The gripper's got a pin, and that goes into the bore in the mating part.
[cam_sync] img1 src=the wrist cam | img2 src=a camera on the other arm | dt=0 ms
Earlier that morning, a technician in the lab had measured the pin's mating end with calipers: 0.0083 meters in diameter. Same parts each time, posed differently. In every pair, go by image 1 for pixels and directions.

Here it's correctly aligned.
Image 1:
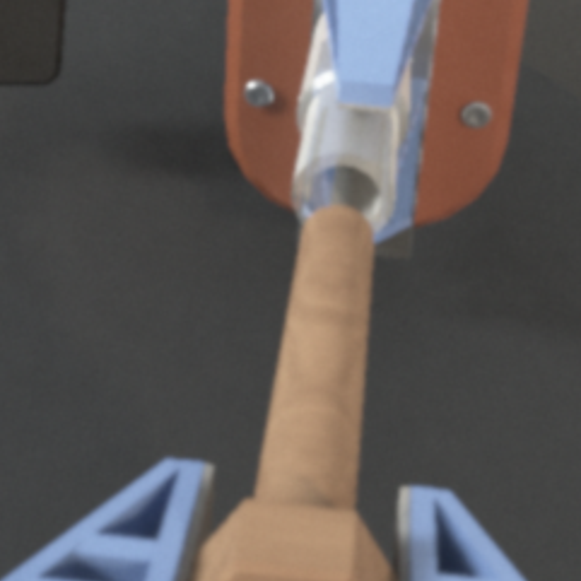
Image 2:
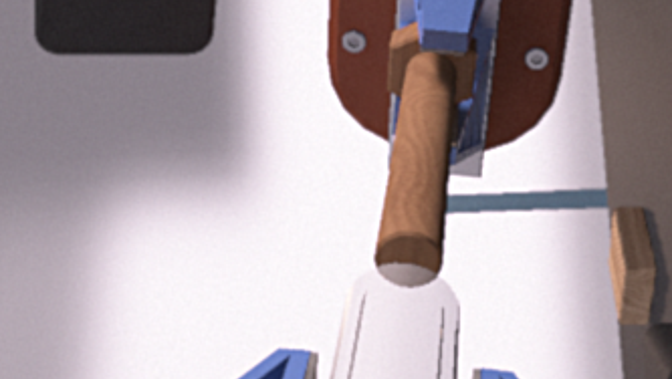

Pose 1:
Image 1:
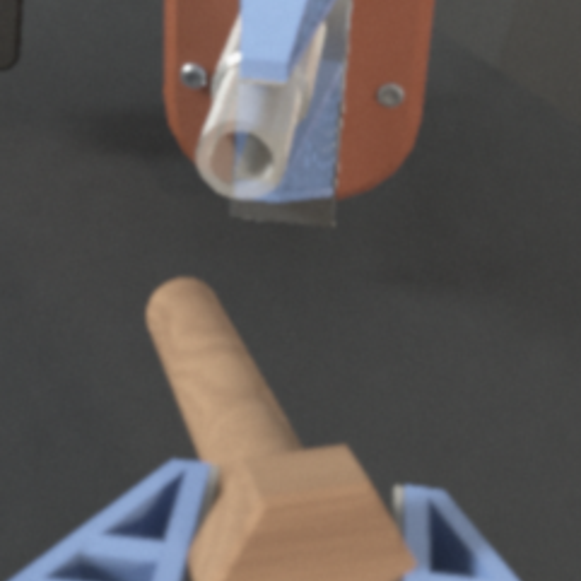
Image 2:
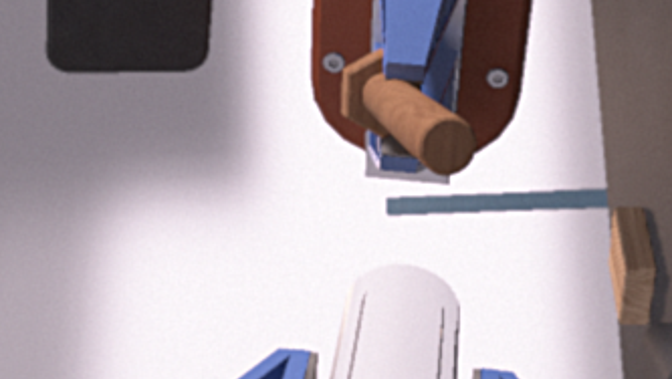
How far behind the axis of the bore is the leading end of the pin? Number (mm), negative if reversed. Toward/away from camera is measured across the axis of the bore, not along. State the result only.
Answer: 4.1
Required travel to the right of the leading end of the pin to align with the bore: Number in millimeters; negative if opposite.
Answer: 1.4
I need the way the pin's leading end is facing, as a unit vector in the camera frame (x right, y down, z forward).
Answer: [-0.31, -0.12, 0.94]

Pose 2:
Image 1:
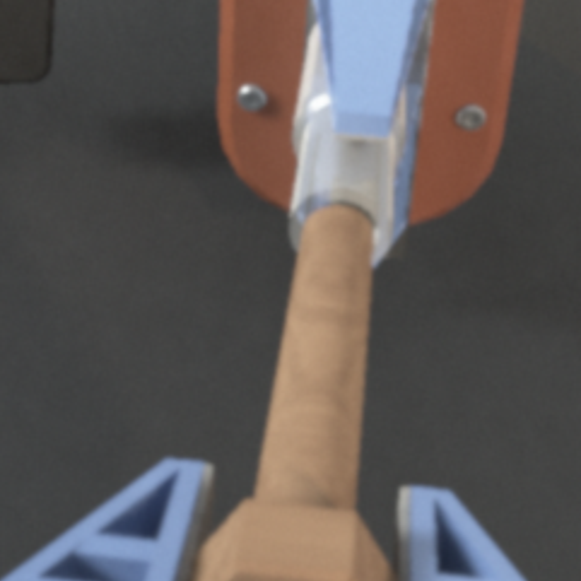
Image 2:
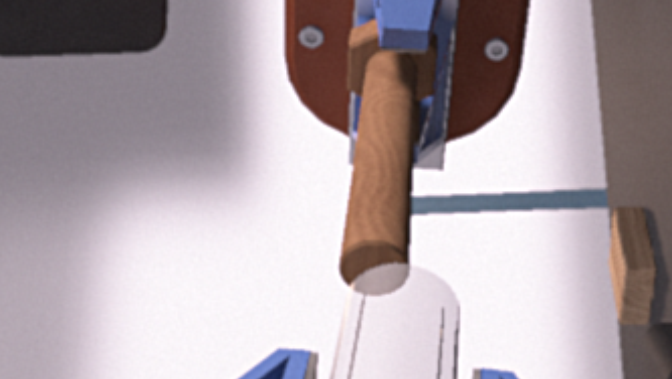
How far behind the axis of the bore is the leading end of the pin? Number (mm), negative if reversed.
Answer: -3.8
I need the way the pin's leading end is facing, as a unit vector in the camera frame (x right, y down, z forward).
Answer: [0.08, -0.37, 0.92]

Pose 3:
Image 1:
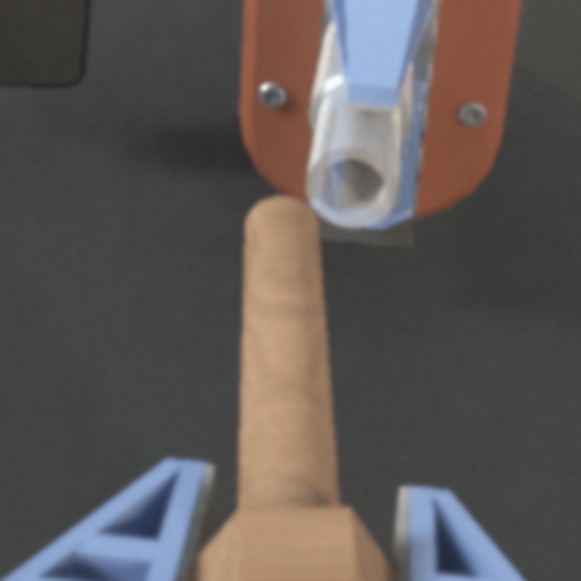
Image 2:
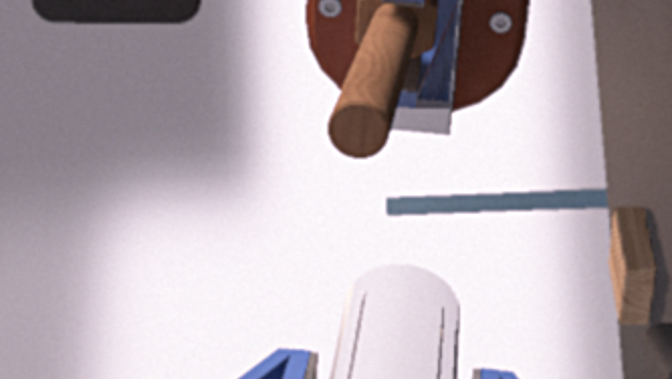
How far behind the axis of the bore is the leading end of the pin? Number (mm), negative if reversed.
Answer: -7.7
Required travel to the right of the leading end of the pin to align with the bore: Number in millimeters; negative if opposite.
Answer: 8.0
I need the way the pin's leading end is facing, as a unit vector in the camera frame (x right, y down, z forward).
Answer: [-0.05, -0.40, 0.92]

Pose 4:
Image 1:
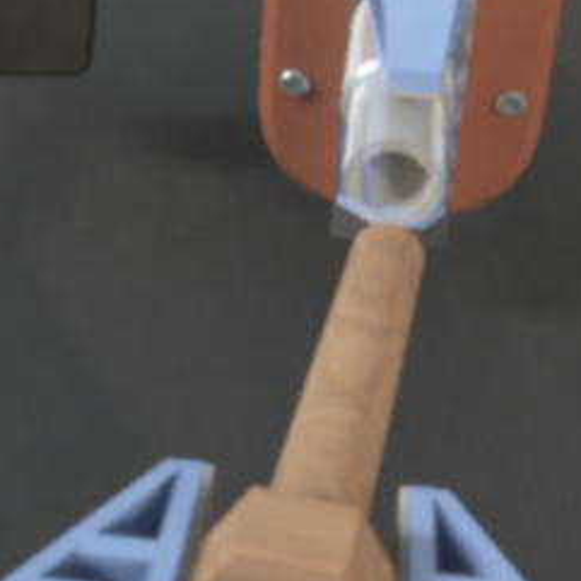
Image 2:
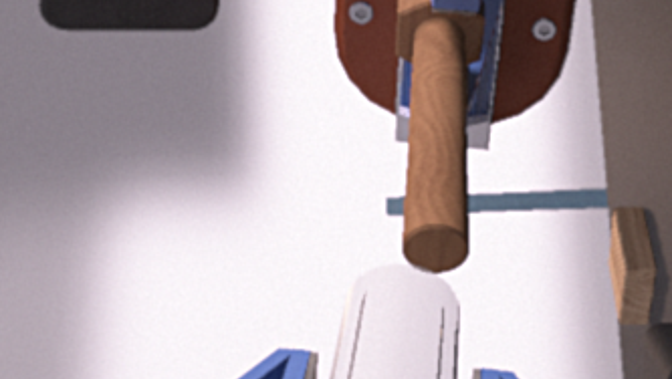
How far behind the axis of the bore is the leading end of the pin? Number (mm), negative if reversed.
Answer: 3.1
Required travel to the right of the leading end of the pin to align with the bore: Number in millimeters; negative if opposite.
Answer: 0.1
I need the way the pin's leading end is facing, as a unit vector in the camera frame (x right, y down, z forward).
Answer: [0.20, -0.32, 0.93]
